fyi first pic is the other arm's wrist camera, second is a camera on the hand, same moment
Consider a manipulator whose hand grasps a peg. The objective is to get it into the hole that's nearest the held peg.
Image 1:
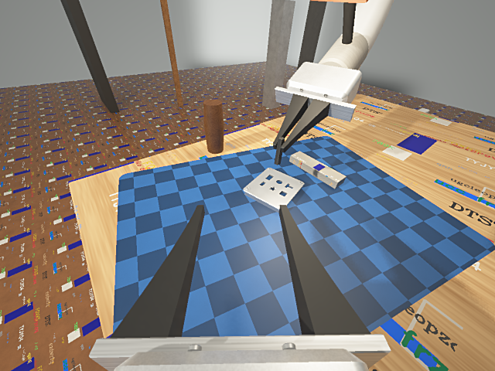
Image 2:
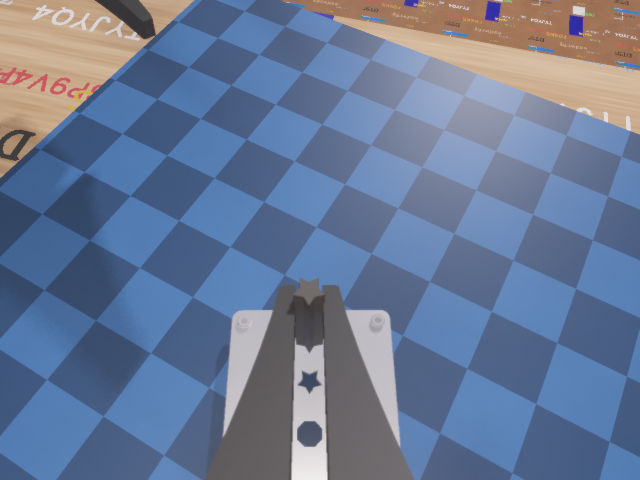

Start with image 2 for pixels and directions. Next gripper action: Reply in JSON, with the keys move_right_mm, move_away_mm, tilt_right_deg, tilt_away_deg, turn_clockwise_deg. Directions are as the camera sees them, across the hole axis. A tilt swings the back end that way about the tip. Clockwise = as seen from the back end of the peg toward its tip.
{"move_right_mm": 0.0, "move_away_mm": -0.1, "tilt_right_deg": 0, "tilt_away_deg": 0, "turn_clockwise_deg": 0}
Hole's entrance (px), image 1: (272, 188)
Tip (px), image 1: (277, 163)
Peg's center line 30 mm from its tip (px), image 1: (280, 143)
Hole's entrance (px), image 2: (309, 381)
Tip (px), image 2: (309, 340)
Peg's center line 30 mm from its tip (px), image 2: (309, 301)
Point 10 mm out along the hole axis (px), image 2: (309, 373)
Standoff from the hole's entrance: 44.6 mm
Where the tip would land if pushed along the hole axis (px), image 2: (309, 380)
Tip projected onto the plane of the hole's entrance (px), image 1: (272, 188)
